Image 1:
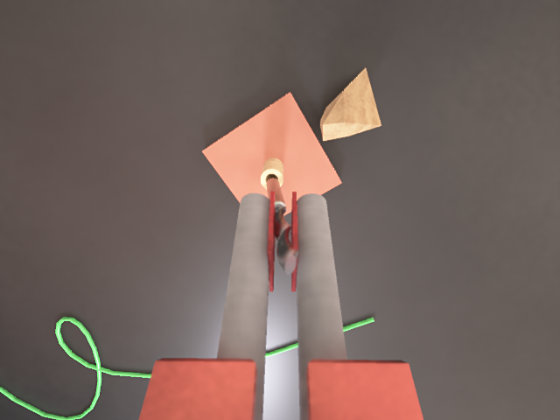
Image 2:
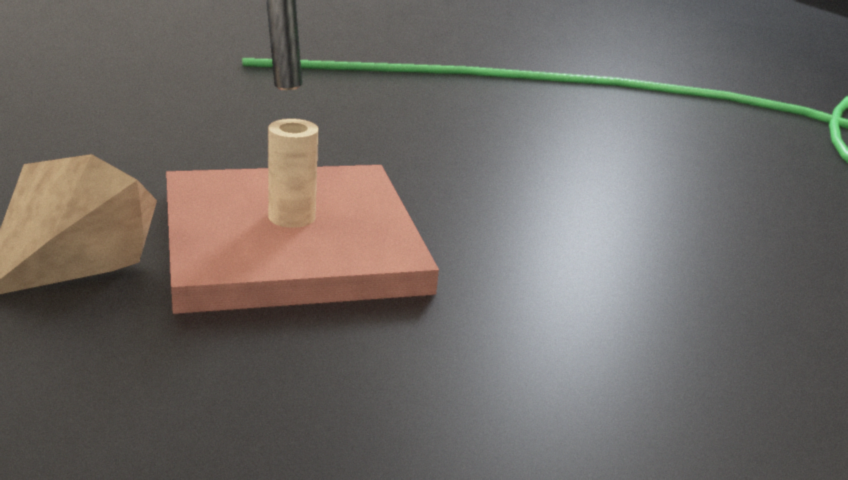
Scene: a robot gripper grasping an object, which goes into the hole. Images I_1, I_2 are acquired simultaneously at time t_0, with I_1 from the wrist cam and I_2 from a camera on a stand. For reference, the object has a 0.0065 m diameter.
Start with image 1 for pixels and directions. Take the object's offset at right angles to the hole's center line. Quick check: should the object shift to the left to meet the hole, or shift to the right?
It should shift to the left.
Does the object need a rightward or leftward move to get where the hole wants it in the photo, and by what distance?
Leftward, 0.7 mm
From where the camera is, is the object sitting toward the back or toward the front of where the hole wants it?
front
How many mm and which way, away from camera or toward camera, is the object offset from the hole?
1.3 mm toward the camera.
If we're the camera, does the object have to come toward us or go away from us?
away from us
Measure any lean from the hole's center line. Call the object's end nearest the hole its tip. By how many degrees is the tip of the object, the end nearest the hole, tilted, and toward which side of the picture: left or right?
6° to the left
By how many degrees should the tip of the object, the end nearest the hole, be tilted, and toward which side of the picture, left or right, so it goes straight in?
6° to the right
